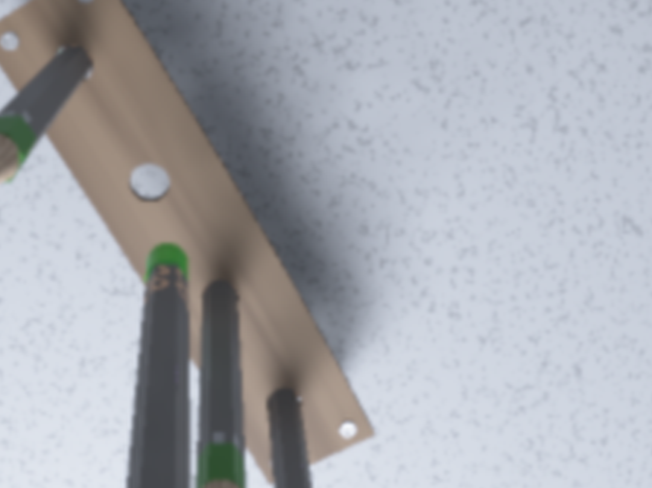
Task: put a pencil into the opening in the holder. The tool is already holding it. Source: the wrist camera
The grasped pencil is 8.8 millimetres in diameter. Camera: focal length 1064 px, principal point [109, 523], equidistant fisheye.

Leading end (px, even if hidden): [167, 260]
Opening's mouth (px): [149, 183]
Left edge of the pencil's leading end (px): [151, 257]
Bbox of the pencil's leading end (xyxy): [151, 245, 183, 275]
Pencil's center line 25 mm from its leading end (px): [166, 301]
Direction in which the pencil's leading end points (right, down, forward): [0.06, -0.54, 0.84]
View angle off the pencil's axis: 18.2°

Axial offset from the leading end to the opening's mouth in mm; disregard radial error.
Can't tell exactly at this size: about 11 to 37 mm. A closer look would settle it.
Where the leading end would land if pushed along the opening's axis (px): [172, 223]

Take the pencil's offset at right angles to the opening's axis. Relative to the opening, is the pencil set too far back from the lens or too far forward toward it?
Too far back from the lens, 8.8 mm.

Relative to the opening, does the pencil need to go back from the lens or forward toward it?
Forward toward the lens, 8.8 mm.

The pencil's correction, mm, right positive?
-6.8 mm

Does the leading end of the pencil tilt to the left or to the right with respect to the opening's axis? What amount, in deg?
1.6° left

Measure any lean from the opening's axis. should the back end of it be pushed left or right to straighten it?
left
